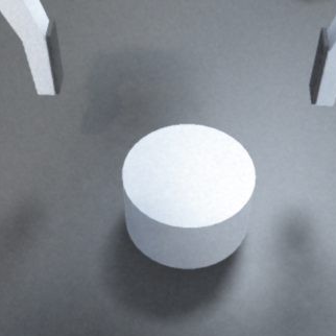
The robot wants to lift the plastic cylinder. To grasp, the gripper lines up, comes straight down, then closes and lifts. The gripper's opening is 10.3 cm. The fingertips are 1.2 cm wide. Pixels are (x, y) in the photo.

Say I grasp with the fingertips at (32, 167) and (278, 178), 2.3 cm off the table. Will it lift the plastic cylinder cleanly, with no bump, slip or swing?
Yes.
